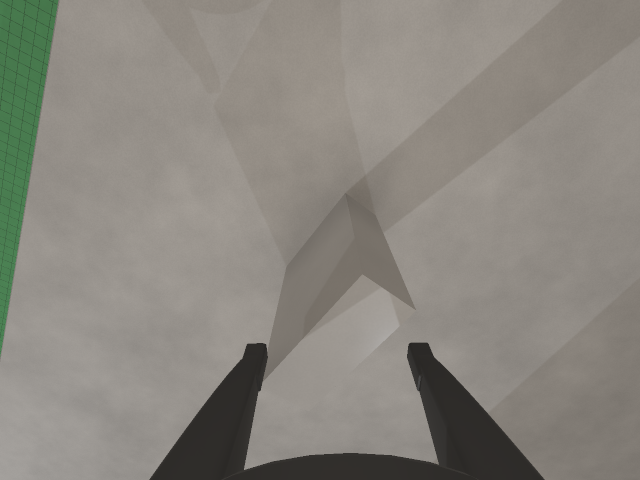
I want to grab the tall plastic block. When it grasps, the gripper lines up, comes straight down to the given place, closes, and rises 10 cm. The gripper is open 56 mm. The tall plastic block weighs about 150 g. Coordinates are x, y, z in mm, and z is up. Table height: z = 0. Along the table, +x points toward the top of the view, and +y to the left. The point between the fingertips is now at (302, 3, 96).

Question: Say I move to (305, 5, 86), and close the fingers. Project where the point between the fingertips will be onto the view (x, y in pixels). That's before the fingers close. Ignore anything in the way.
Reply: (332, 328)

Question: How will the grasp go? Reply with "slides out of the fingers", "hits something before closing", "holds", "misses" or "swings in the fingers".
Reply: holds

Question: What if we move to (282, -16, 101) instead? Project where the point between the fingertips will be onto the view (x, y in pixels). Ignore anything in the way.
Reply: (383, 396)

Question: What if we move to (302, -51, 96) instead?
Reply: (473, 351)

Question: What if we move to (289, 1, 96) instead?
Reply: (341, 373)

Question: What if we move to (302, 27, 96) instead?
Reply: (277, 349)
